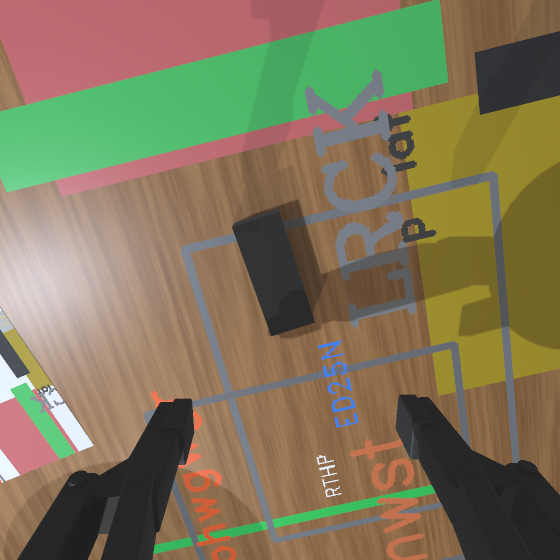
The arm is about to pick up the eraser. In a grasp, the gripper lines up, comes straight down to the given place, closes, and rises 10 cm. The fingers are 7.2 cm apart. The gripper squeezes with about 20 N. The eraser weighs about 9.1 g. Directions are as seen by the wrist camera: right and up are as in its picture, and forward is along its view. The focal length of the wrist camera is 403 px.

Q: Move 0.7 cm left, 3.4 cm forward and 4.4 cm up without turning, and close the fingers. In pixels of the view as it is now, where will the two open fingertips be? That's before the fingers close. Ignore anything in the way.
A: (194, 288) and (358, 286)

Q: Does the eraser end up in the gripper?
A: Yes

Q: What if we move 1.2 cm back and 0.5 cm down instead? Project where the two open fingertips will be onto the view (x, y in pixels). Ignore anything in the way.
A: (185, 442) and (406, 438)

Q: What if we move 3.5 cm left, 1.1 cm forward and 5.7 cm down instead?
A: (107, 556) and (296, 550)
